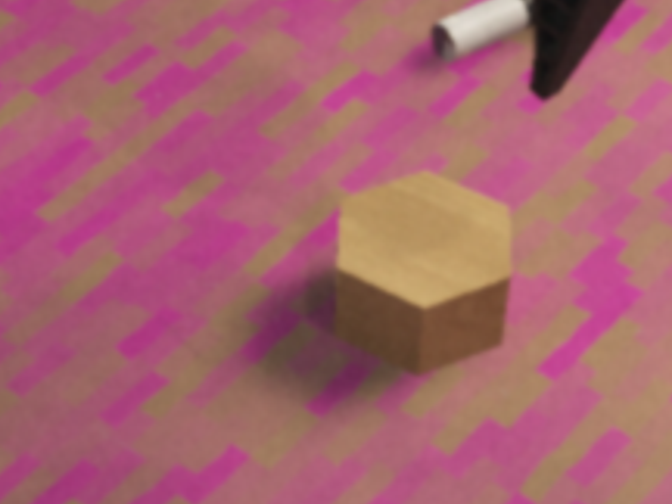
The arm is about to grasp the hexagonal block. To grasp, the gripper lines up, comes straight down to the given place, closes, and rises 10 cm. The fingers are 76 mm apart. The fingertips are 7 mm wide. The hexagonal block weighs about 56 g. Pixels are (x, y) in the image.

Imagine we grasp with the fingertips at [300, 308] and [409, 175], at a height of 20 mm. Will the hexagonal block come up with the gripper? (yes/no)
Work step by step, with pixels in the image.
Way in: clear.
The fingers overlap it by 13 mm from their tips.
They meet a corner or a slope.
That's too steep for friction to hold.
Answer: no
